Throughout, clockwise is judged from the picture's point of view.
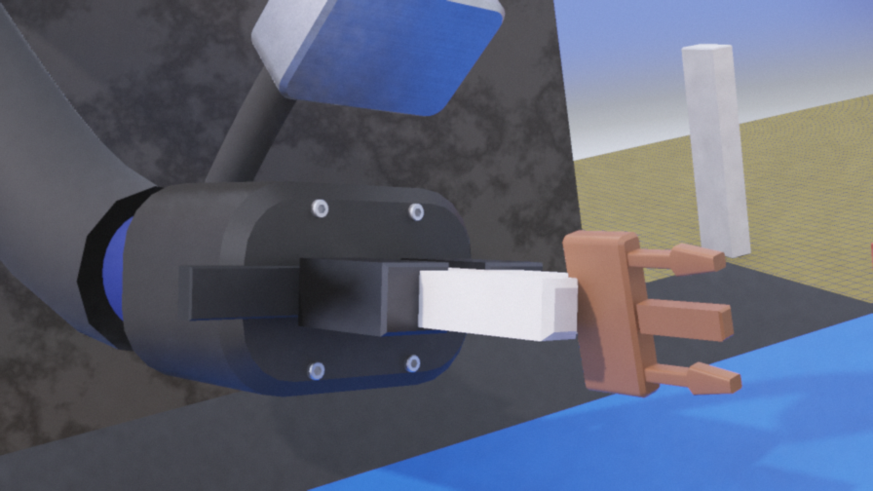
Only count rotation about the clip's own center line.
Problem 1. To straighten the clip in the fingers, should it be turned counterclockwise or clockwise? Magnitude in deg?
clockwise, 16°

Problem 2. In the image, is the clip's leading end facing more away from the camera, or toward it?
toward

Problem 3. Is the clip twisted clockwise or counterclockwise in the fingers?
counterclockwise
